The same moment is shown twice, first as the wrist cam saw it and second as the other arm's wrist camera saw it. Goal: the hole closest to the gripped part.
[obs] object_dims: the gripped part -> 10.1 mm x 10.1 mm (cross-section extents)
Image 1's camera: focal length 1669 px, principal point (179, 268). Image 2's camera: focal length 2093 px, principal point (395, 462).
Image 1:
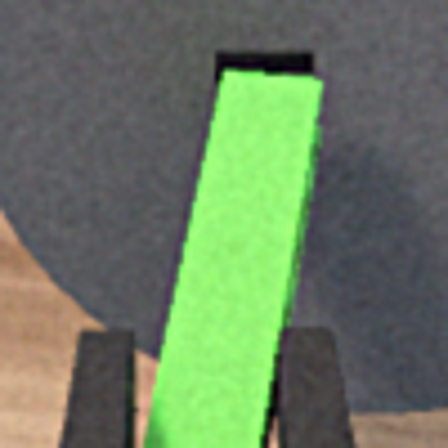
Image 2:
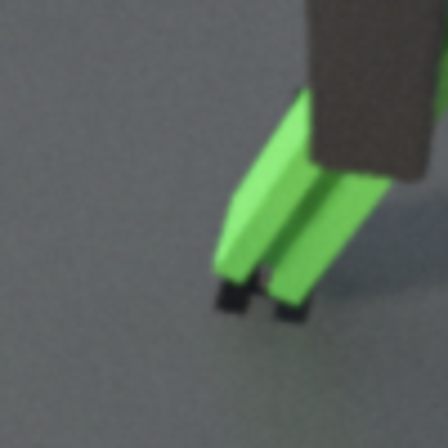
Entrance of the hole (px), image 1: (264, 96)
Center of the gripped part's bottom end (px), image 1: (272, 109)
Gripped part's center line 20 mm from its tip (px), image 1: (245, 253)
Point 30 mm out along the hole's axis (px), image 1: (275, 228)
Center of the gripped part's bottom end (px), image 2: (265, 251)
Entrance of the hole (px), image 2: (267, 284)
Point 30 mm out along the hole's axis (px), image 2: (272, 83)
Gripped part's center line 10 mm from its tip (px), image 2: (296, 207)
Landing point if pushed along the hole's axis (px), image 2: (264, 279)
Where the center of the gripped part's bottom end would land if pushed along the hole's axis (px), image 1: (271, 91)
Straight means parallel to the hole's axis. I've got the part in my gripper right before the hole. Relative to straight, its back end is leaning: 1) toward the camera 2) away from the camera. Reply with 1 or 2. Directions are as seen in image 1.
2
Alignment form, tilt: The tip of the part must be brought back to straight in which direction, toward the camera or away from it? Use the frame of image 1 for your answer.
The tip must be brought back 21° away from the camera.
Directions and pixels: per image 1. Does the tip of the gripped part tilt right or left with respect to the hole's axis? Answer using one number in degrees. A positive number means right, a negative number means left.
12
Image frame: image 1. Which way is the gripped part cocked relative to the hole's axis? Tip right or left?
Right
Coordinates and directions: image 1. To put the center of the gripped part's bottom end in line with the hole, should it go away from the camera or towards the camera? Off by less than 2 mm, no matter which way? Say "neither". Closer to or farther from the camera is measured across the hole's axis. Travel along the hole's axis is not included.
neither
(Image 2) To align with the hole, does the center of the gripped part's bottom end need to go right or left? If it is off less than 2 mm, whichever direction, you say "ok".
ok
